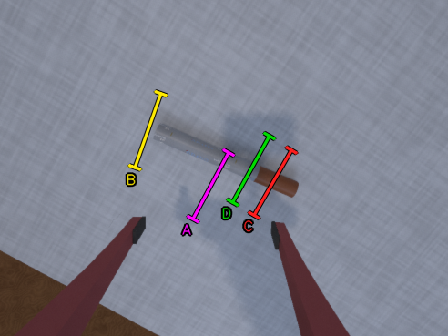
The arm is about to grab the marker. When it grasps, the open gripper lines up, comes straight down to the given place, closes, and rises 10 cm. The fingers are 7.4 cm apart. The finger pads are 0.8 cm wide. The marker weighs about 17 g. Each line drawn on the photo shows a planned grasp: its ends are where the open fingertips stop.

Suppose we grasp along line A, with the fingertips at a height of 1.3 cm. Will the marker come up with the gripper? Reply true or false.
false
